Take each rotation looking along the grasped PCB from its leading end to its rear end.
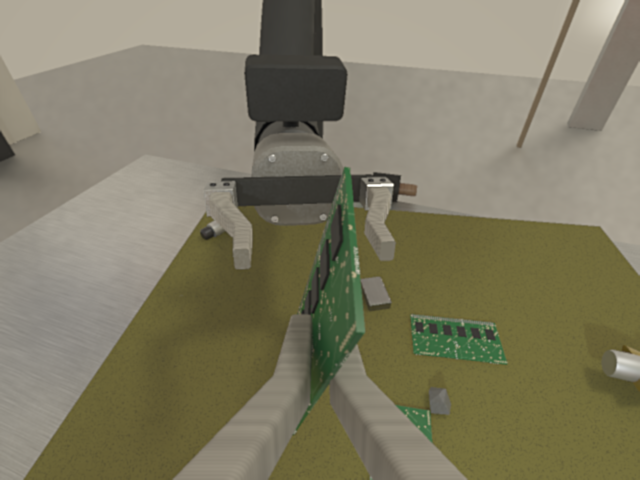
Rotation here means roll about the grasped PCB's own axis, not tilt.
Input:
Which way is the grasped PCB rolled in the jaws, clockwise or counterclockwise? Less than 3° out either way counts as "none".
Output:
counterclockwise

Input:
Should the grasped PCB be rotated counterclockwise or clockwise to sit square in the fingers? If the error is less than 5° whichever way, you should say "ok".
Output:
clockwise
